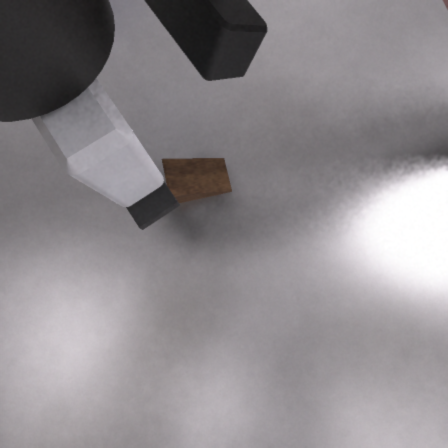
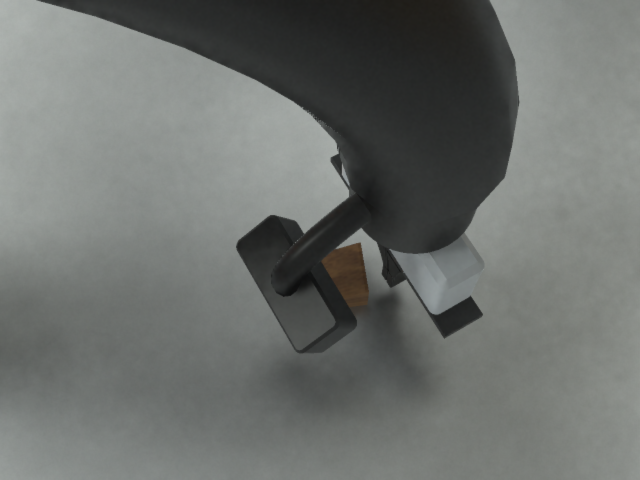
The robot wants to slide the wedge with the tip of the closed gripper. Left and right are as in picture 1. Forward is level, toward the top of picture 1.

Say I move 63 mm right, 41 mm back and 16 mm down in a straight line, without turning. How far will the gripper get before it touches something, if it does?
About 15 mm
